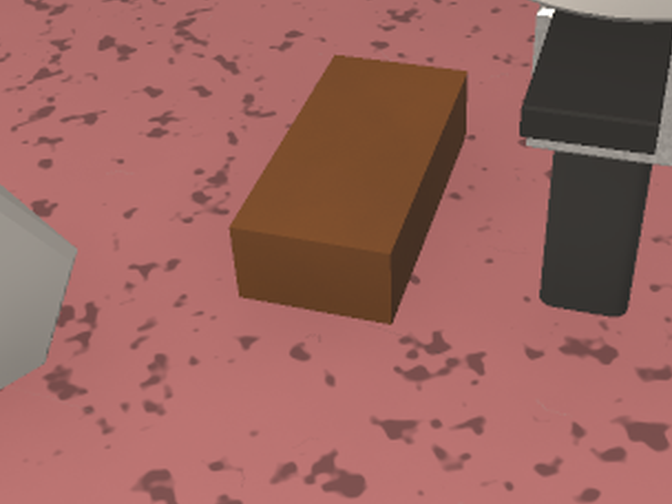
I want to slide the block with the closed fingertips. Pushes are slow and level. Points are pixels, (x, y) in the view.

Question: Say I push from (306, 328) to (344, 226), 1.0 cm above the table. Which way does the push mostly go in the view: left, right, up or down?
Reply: up

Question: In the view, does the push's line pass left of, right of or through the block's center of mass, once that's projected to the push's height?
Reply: Through it

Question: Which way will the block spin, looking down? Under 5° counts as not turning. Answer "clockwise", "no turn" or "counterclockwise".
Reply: no turn
